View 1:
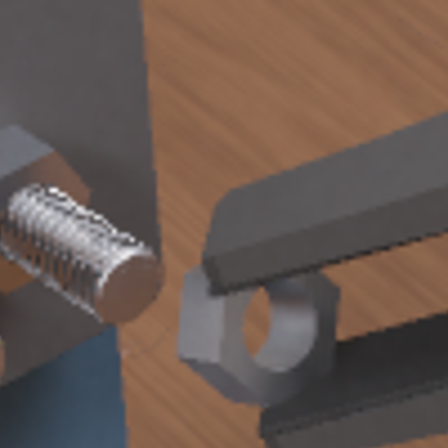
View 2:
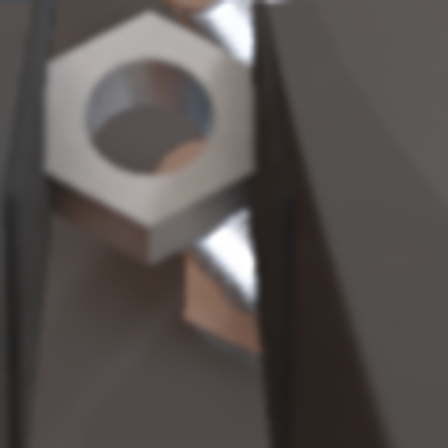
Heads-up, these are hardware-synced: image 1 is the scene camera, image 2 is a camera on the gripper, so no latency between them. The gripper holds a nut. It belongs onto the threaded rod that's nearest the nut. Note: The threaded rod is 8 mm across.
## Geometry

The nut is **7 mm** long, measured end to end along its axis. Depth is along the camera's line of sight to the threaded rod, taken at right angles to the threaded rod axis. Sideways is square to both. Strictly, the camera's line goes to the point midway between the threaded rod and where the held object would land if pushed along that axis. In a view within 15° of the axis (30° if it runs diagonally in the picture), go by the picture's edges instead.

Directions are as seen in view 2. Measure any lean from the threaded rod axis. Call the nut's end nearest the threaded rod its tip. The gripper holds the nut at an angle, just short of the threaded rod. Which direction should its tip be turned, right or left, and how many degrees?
Right, 16 degrees

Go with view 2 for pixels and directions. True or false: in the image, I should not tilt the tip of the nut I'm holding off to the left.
True

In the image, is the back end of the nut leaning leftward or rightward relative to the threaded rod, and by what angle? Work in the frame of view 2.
Rightward, 16°

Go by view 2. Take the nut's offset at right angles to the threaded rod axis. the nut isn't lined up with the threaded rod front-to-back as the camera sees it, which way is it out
forward, toward the camera

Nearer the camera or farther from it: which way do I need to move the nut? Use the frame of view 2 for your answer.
Farther from it.

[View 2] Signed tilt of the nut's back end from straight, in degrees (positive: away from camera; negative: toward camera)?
-14°

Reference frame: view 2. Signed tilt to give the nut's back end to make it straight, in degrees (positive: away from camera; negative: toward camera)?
+14°

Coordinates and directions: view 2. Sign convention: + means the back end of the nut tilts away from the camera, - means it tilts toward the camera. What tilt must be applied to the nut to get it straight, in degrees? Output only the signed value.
+14
